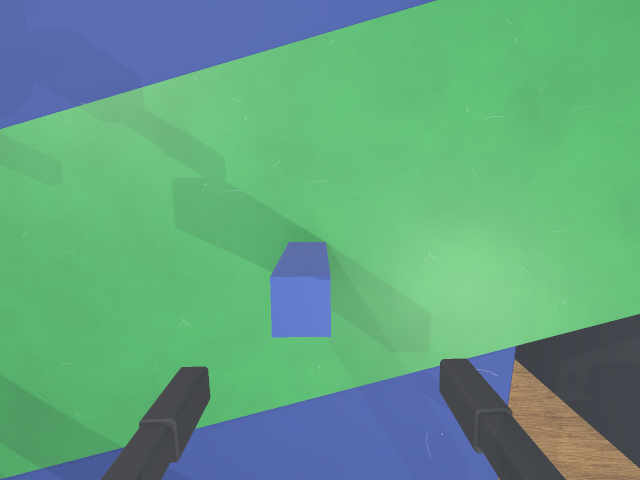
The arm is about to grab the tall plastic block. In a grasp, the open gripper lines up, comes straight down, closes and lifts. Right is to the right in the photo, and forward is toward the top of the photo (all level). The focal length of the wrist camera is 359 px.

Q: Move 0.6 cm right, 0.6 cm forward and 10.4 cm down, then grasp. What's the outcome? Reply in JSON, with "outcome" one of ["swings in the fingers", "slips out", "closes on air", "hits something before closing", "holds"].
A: {"outcome": "holds"}

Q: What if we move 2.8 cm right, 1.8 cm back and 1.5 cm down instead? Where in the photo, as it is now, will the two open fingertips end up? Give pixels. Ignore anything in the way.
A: (297, 405) and (496, 399)

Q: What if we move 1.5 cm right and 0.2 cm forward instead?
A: (254, 378) and (484, 371)

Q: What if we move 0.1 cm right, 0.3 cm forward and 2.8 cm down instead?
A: (231, 340) and (419, 334)

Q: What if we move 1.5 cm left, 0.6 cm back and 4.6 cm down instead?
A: (207, 342) and (373, 337)

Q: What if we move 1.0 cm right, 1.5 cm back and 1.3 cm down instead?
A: (248, 401) and (451, 395)

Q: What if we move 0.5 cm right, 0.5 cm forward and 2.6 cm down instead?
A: (240, 337) and (430, 331)

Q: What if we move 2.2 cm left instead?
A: (142, 383) and (372, 376)

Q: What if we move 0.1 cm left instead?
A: (207, 383) and (437, 376)
